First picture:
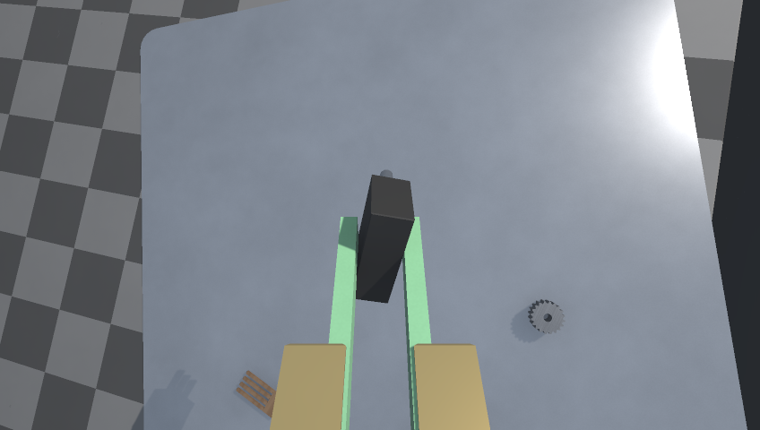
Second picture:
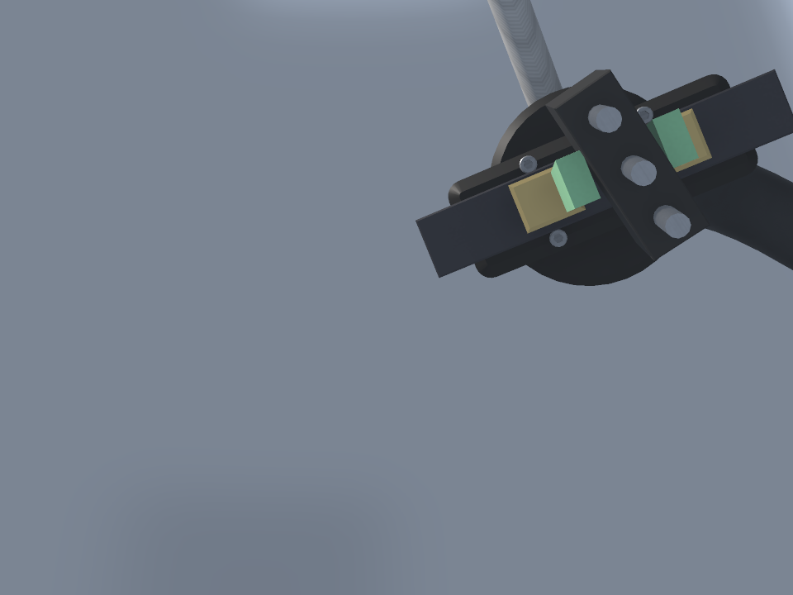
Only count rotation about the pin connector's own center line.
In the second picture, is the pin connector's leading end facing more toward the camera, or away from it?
Toward

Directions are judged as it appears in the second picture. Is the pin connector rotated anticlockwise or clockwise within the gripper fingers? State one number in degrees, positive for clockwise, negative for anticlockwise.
-12

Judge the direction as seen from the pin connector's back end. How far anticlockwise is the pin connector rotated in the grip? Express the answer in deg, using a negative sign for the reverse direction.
-12
